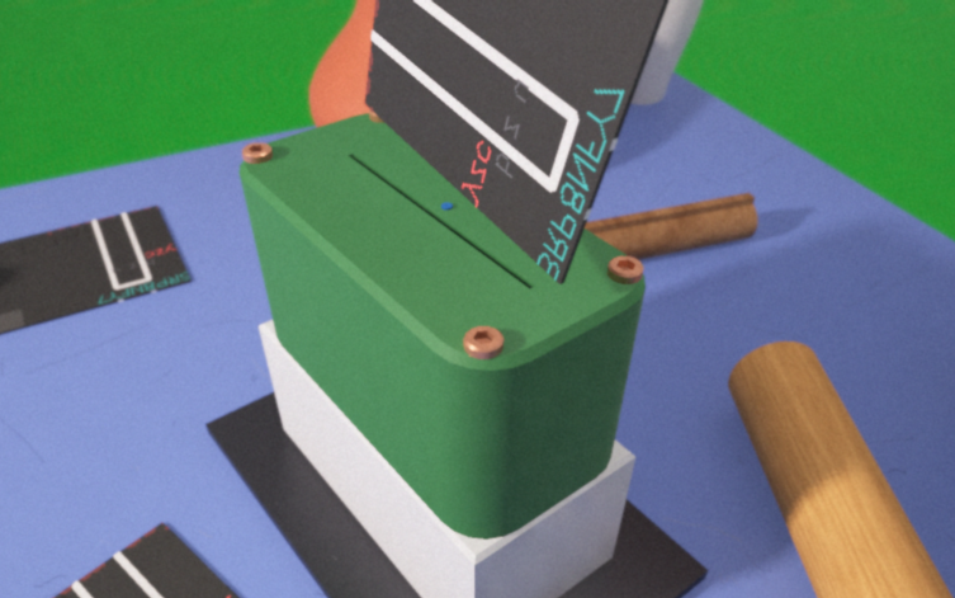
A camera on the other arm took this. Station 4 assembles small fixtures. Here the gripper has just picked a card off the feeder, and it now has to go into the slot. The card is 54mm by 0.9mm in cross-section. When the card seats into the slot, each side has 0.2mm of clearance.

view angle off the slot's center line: 59°
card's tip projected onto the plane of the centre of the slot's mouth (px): [455, 229]
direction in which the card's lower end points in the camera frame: [-0.21, 0.67, 0.71]
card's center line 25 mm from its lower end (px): [487, 33]
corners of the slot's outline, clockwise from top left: [350, 157], [356, 155], [530, 282], [525, 285]
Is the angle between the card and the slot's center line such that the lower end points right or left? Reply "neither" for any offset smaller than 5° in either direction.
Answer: left
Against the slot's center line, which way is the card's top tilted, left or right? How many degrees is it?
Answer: right, 11°
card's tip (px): [454, 186]
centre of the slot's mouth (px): [431, 213]
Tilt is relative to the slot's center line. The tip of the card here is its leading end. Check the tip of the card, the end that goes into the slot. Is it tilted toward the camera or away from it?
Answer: Away from it
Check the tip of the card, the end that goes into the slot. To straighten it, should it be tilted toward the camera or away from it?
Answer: Toward the camera
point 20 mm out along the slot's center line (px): [427, 102]
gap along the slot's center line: 8.4 mm
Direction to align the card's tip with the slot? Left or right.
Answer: left
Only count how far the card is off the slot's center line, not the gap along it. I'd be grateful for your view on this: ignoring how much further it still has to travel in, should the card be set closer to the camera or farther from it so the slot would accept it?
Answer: farther
